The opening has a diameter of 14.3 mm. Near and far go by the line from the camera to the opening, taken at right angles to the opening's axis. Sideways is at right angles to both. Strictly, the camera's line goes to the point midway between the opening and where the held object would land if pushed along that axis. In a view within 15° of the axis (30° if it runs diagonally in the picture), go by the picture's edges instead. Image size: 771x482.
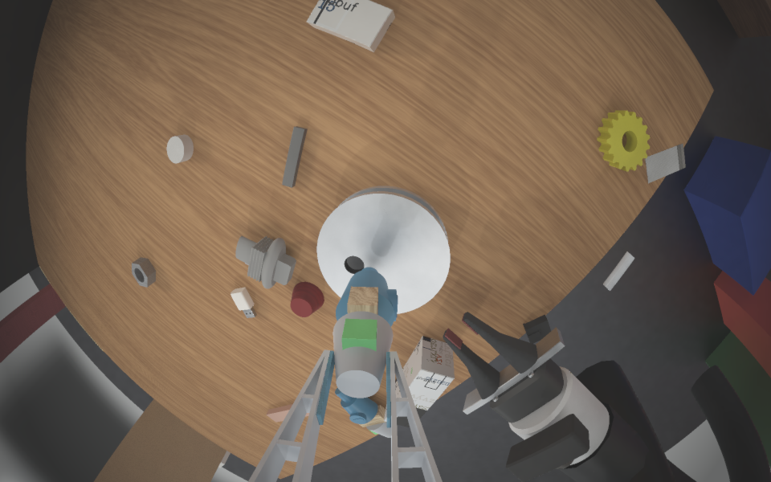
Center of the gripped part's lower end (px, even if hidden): (369, 275)
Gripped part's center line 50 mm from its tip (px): (364, 317)
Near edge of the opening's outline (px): (357, 257)
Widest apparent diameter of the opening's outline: 20 px
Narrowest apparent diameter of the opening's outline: 17 px
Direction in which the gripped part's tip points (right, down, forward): [0.00, -0.35, 0.94]
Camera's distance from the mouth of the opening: 21.3 cm
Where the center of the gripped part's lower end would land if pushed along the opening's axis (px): (371, 268)
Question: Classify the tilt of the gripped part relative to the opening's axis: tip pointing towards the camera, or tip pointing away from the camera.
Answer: Away
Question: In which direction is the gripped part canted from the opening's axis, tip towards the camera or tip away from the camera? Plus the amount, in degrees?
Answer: Away, 6°
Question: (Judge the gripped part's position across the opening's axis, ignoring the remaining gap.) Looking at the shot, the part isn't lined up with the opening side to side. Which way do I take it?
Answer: Left
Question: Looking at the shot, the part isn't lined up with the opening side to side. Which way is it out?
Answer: Right
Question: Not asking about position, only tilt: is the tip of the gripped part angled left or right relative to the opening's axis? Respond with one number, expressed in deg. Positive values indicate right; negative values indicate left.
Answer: -6
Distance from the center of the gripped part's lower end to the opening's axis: 13.1 mm
